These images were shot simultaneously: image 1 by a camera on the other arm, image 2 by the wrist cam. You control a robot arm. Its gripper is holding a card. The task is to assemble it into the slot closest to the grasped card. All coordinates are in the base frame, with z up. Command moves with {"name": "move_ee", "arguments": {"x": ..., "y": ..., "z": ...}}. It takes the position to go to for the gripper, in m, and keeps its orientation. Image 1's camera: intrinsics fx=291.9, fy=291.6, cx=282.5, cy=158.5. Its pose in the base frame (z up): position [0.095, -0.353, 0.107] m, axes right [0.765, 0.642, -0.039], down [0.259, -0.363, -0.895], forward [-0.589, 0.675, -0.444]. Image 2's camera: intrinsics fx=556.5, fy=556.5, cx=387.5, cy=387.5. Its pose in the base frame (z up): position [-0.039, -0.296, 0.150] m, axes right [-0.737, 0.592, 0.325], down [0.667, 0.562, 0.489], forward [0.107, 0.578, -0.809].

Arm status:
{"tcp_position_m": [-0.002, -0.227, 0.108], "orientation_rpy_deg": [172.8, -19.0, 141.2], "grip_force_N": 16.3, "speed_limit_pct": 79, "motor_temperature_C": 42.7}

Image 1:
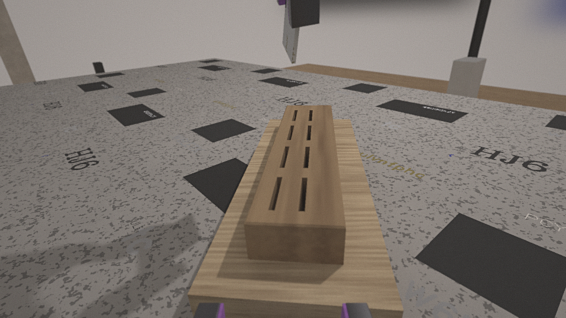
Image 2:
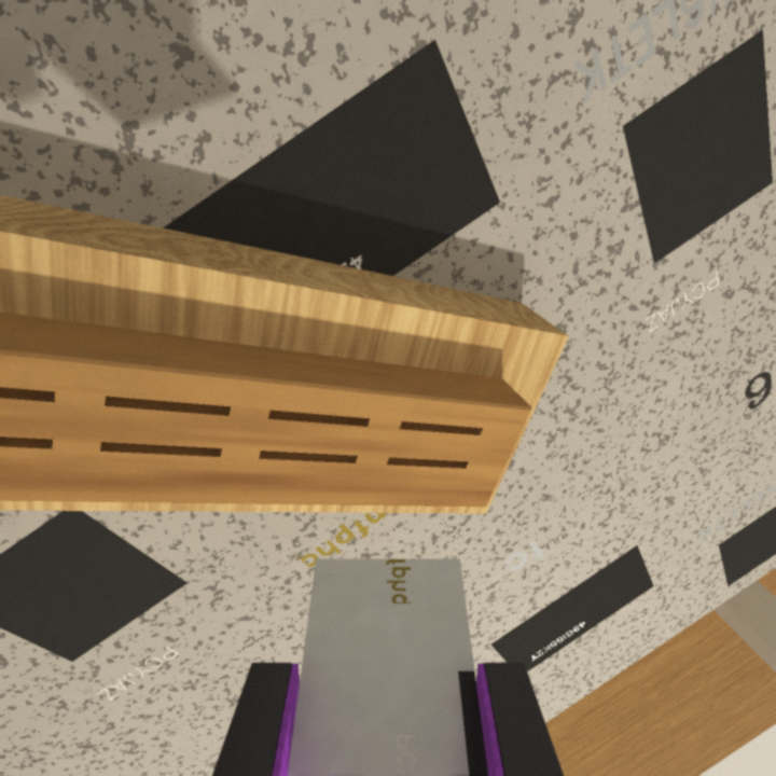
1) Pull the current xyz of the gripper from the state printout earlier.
[-0.002, -0.227, 0.108]

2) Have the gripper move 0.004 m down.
{"name": "move_ee", "arguments": {"x": -0.002, "y": -0.227, "z": 0.104}}

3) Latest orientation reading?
[172.8, -19.0, 141.2]
